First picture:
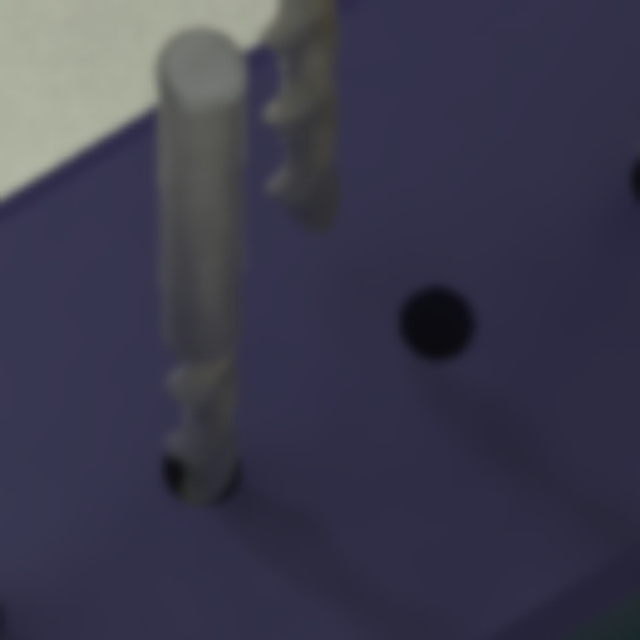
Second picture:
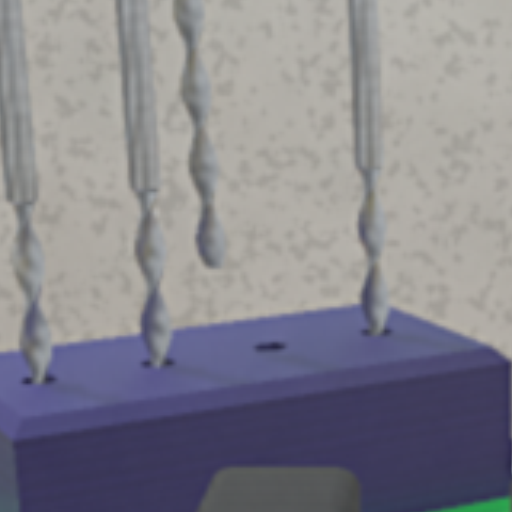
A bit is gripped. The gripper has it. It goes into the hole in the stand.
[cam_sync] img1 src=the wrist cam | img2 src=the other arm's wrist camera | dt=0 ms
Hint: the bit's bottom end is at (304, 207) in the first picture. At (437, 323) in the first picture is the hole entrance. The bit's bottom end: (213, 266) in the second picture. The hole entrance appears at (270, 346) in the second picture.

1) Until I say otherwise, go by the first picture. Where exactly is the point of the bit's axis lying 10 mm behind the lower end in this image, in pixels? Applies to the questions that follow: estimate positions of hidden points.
(301, 114)
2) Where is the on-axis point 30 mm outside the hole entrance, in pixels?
(476, 46)
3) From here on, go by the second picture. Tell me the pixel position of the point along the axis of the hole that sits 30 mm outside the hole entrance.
(253, 54)
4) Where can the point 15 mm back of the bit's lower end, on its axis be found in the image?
(199, 122)
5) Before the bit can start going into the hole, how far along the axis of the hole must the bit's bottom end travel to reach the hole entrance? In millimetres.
8 mm
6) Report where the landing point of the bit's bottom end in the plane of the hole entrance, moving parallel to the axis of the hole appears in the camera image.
(217, 342)
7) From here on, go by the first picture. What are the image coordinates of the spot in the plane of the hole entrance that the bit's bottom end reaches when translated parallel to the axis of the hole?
(300, 276)
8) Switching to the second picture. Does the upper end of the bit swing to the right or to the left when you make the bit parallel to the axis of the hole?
Right
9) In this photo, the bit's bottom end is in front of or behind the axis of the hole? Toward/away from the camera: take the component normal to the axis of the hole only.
Behind
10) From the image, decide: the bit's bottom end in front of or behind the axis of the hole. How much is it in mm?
3 mm behind
